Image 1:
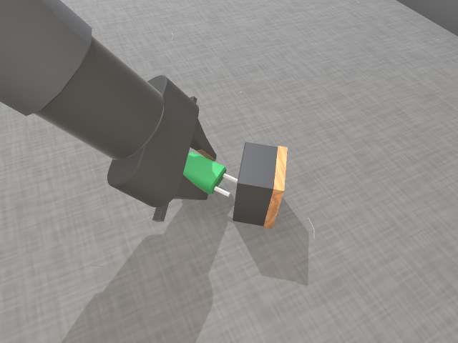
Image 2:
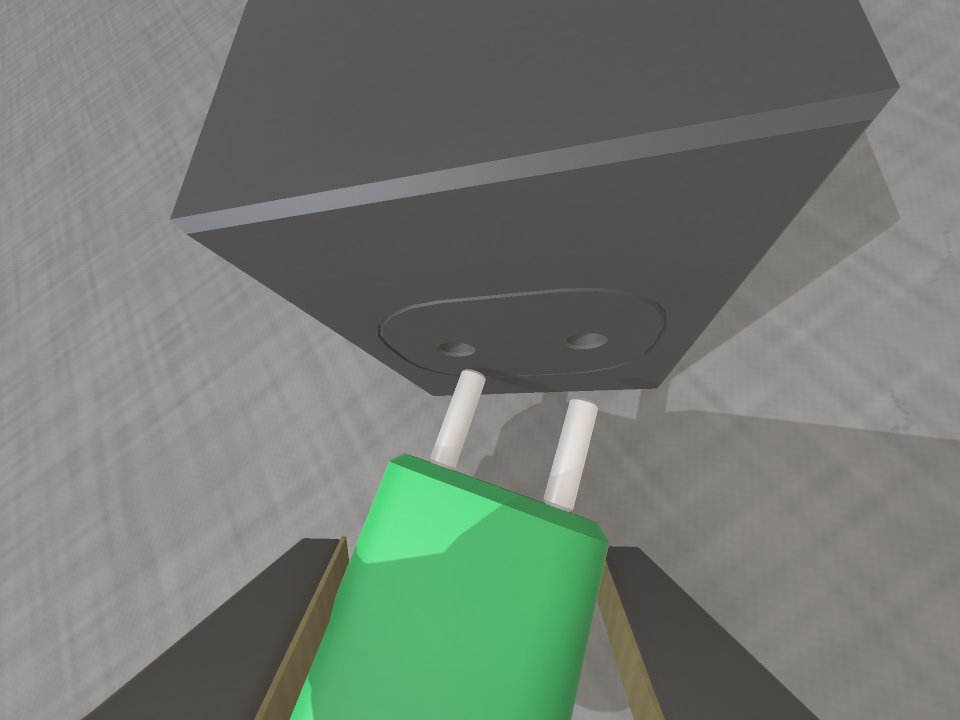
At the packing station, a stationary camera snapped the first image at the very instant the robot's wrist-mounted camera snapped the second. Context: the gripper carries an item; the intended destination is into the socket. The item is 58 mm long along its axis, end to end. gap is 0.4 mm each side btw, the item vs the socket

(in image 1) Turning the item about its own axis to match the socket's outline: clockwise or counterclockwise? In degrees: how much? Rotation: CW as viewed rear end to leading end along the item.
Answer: 0°
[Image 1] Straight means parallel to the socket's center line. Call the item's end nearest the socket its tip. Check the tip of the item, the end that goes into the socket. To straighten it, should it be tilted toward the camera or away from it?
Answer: Away from it
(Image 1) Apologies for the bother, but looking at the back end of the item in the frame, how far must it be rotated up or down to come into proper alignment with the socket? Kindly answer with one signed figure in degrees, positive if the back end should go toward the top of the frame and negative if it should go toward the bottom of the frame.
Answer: -15°
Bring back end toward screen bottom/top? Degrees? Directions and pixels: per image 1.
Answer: Toward screen bottom, 15°
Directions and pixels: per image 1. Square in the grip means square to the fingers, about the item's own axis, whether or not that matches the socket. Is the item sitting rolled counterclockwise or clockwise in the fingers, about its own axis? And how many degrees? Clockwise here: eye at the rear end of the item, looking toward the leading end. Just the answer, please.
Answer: counterclockwise, 14°
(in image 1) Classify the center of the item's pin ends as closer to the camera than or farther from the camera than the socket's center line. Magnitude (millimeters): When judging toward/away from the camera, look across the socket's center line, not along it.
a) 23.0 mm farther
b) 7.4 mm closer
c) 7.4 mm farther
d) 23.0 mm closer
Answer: c
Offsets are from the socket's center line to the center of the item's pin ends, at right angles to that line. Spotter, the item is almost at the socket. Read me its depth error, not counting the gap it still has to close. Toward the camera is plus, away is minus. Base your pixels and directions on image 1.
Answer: -7.4 mm
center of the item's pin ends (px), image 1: [234, 188]
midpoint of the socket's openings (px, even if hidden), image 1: [238, 182]
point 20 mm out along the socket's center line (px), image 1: [218, 179]
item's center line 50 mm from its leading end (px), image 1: [190, 167]
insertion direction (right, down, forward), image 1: [0.98, 0.16, -0.06]
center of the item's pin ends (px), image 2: [527, 386]
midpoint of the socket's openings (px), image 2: [517, 345]
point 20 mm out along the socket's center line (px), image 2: [519, 490]
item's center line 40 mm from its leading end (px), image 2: [443, 657]
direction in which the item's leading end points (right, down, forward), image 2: [0.32, -0.90, 0.28]
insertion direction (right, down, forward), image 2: [0.02, -0.95, 0.32]
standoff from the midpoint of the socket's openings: 3.7 mm
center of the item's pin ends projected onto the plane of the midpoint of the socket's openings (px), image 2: [526, 365]
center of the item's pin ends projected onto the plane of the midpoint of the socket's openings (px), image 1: [237, 188]
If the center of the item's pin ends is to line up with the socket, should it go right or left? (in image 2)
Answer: left
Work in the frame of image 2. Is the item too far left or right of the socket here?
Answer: right
